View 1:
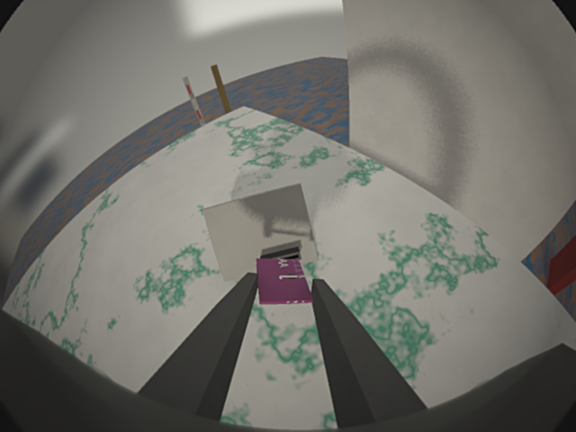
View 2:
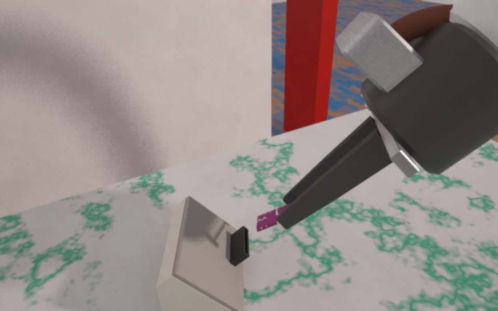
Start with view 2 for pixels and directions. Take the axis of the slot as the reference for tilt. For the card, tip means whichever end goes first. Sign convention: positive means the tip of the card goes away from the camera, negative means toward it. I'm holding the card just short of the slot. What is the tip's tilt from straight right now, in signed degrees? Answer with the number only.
-15

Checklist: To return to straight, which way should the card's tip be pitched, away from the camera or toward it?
The tip should be pitched 15° away from the camera.

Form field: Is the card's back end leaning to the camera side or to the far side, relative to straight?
The back end leans 15° to the far side.

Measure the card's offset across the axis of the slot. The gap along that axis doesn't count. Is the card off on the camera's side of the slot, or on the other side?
the camera's side

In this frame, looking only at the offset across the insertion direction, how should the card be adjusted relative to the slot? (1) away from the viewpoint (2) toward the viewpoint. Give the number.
1

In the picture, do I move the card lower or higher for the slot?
Move it lower in the picture.

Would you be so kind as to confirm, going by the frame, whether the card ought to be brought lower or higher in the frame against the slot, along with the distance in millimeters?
Lower, 4.7 mm

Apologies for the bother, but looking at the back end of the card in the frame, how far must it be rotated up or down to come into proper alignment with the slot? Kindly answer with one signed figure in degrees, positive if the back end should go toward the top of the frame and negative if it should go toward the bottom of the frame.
+15°

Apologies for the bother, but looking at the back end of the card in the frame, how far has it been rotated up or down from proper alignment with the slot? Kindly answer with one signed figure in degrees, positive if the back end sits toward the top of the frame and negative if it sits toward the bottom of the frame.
-15°
